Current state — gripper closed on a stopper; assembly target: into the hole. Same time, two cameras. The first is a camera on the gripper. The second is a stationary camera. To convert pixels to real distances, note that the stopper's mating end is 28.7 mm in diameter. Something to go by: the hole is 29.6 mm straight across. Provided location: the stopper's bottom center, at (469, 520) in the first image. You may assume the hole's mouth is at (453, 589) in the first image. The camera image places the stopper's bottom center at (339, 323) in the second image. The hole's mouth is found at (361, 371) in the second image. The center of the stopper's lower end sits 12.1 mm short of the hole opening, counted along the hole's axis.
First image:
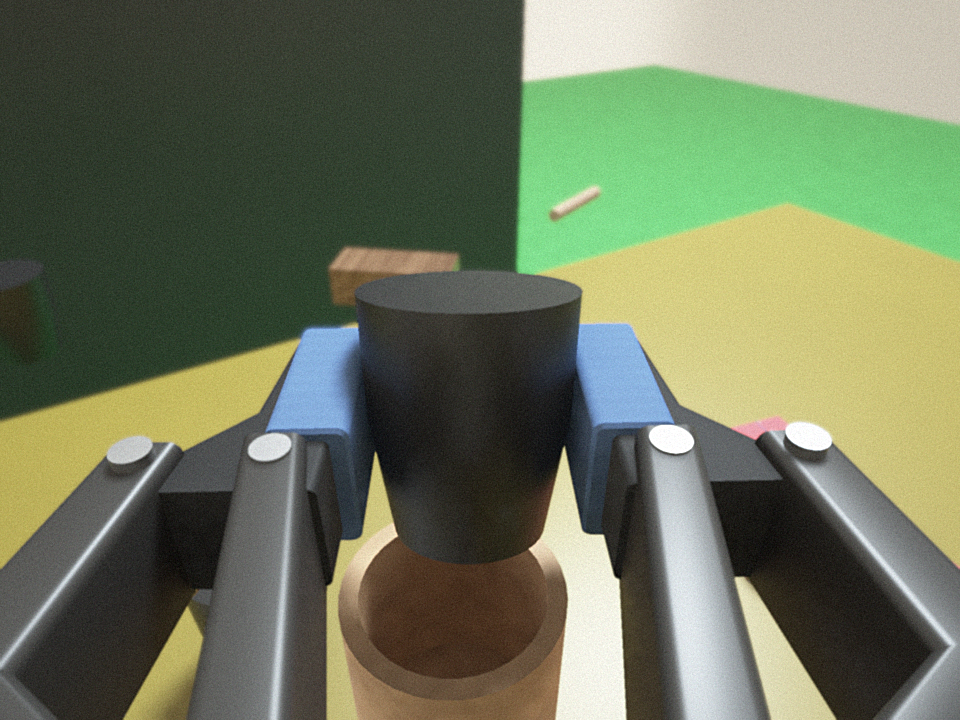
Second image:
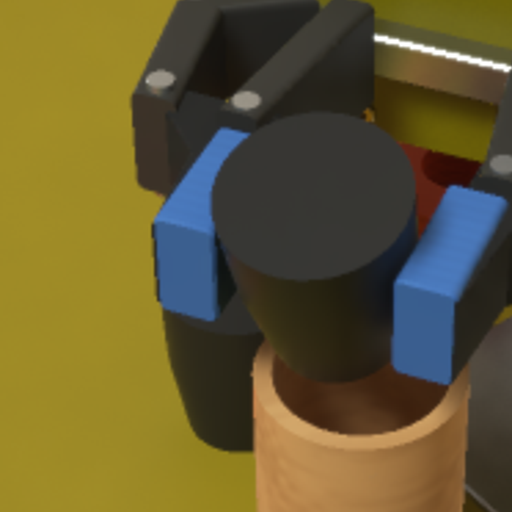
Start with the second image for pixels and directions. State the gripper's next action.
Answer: Tilt the stopper's top 6 deg right and 15 deg to the far side, pivoting on its bottom. Move the stopper 3.6 mm right and 1.6 mm to the far side. Then guide it straight in.
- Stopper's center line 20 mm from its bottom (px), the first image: (469, 395)
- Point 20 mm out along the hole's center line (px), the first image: (449, 496)
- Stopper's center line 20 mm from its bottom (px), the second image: (325, 252)
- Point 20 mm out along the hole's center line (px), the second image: (362, 279)
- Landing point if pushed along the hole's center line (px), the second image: (339, 377)
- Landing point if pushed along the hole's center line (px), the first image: (470, 574)
